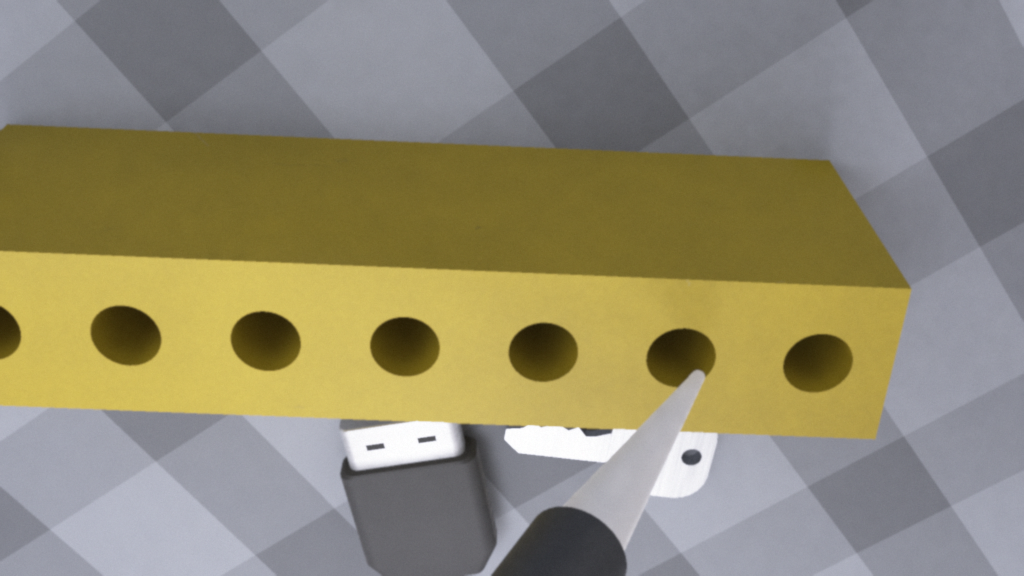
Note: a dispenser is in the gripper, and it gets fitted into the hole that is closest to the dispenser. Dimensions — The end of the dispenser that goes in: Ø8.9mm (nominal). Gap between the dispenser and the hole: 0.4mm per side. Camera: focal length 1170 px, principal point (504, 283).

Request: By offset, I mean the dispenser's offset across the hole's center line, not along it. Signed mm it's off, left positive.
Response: -1.8 mm
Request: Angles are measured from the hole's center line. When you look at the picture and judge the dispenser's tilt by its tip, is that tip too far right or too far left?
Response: The tip is too far right.
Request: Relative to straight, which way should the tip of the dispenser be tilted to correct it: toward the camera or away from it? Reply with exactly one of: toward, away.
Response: toward
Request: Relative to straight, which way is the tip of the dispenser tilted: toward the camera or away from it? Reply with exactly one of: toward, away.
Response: away
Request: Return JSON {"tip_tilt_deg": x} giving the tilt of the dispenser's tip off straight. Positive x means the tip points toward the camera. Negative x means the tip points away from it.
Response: {"tip_tilt_deg": -10.0}
